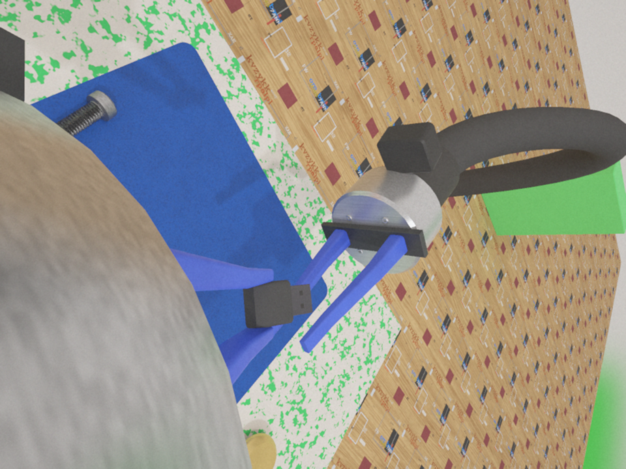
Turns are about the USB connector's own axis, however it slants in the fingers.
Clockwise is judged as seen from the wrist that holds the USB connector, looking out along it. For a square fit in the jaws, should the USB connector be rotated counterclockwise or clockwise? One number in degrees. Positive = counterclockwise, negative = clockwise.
-8
